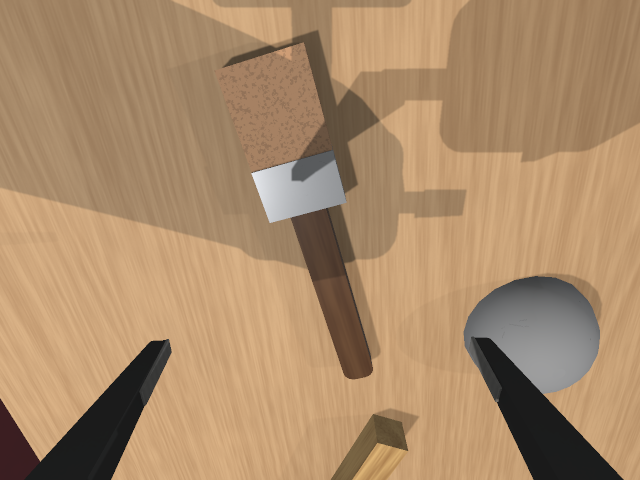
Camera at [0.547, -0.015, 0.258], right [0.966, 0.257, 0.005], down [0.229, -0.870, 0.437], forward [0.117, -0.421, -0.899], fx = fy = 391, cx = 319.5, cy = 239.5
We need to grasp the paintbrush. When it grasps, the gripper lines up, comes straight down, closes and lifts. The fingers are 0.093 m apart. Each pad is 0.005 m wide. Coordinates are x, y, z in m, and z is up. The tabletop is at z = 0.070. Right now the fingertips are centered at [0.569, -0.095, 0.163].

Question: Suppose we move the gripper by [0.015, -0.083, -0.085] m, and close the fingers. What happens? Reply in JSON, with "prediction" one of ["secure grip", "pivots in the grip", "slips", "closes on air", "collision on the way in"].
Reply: {"prediction": "secure grip"}

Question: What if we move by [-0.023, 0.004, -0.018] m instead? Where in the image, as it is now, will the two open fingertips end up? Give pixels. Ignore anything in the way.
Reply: [120, 288] and [393, 285]

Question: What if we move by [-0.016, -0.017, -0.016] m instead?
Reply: [135, 342] and [393, 340]
